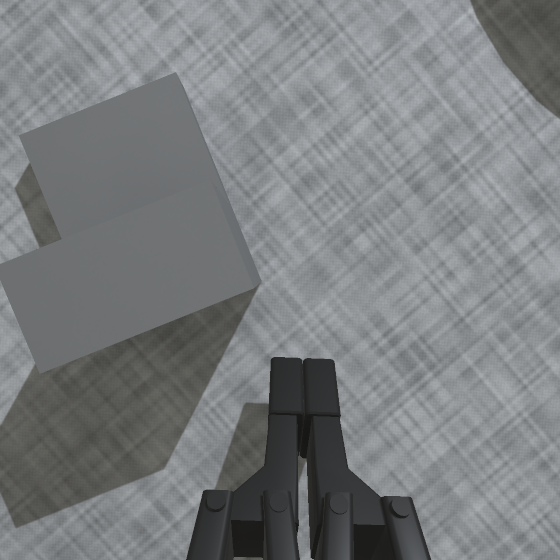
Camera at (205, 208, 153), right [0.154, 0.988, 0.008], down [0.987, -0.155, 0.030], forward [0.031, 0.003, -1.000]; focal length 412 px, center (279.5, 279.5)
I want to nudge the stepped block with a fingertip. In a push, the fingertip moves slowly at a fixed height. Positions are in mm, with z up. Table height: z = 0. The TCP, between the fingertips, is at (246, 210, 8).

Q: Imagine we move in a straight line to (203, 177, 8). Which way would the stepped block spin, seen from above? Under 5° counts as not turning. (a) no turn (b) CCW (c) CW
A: a
